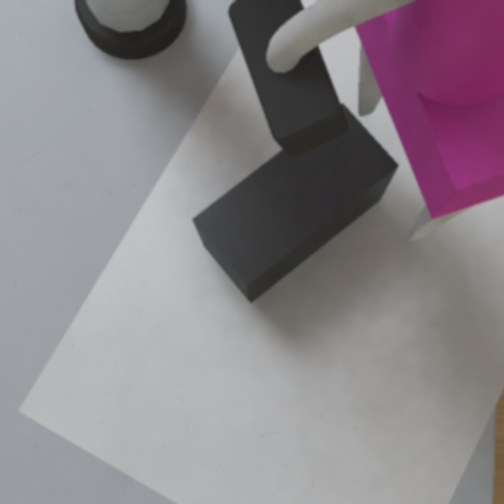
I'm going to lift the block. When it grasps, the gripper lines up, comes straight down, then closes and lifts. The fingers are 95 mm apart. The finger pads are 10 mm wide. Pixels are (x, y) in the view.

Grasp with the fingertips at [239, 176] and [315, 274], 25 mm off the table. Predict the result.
It's held firmly, and lifts cleanly.
